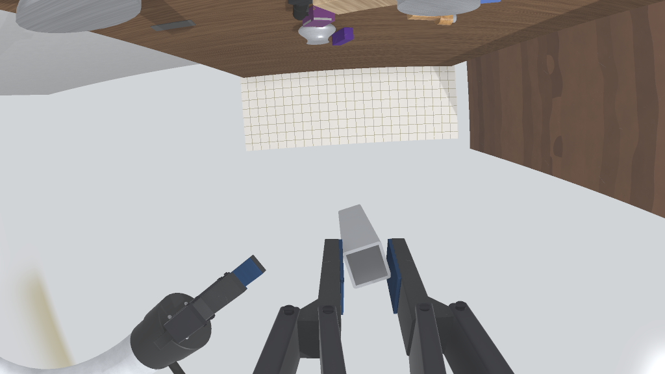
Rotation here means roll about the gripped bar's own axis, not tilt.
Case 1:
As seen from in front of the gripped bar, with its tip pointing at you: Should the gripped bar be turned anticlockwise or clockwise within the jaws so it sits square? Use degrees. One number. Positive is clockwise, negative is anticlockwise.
-18
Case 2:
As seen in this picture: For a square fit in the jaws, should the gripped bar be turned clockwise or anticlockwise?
Clockwise
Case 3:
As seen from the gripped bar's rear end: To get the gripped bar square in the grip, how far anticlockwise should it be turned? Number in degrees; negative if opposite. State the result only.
-18
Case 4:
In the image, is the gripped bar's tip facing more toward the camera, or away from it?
Away
